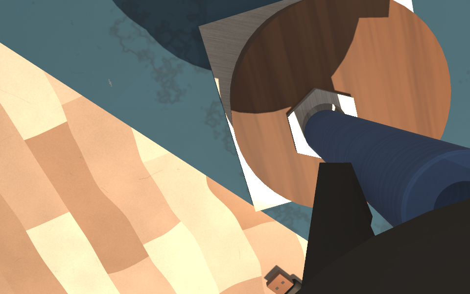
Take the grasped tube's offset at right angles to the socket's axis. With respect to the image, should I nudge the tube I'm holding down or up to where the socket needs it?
up

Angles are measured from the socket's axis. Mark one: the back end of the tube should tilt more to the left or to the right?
right

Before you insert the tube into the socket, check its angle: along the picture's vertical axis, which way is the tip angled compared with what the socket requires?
Down

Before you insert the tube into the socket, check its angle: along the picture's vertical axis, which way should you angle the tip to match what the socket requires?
Up
